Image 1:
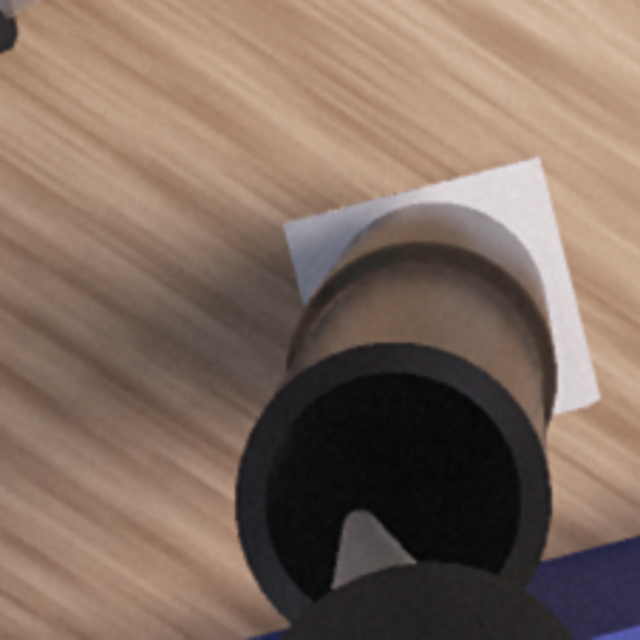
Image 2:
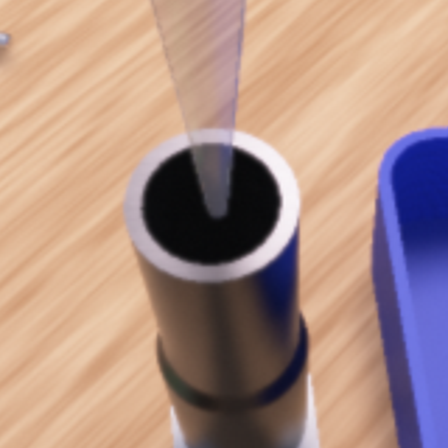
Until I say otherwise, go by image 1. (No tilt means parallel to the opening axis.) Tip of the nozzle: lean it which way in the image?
Right
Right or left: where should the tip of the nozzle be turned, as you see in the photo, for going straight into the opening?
right
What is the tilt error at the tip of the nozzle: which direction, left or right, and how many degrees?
Left, 8°
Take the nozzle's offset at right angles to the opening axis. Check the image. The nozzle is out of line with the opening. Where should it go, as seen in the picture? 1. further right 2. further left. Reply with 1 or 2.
1
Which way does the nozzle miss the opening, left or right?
left
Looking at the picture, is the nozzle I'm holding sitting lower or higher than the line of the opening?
lower
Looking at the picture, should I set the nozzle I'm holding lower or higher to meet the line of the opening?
higher
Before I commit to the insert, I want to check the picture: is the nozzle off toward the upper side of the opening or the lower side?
It's off toward the lower side in the picture.
